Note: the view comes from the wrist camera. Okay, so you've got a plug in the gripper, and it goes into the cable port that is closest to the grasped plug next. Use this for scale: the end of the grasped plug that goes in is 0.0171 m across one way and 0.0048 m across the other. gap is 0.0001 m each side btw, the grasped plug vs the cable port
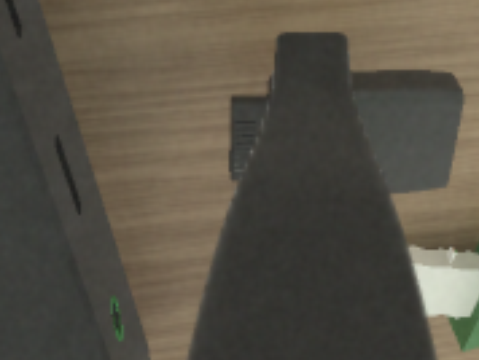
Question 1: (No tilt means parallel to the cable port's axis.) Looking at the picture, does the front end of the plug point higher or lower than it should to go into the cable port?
higher

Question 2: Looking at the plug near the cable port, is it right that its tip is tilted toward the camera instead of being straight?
Yes

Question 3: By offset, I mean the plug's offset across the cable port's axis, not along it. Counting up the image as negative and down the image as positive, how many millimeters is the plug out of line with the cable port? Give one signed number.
-1.0 mm

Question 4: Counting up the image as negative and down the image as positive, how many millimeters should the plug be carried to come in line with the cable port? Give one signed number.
+1.0 mm
